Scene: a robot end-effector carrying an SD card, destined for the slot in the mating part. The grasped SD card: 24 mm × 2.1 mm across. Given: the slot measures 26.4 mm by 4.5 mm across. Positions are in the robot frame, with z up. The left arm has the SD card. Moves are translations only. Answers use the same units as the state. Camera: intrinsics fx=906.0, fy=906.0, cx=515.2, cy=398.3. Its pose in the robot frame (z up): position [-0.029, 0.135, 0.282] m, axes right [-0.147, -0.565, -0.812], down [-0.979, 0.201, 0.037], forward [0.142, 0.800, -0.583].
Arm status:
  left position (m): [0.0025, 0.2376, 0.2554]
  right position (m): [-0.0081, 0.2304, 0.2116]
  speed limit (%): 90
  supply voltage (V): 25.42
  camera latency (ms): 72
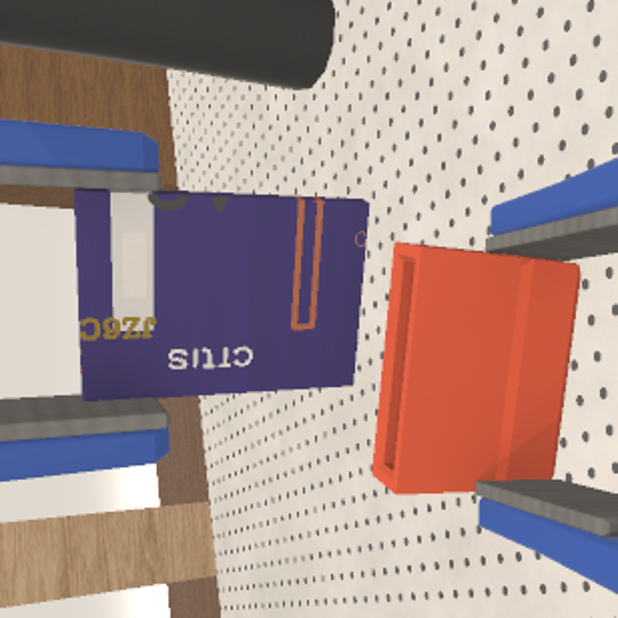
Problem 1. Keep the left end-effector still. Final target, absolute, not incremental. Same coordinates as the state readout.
[0.0025, 0.2376, 0.2554]

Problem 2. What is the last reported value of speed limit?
90%
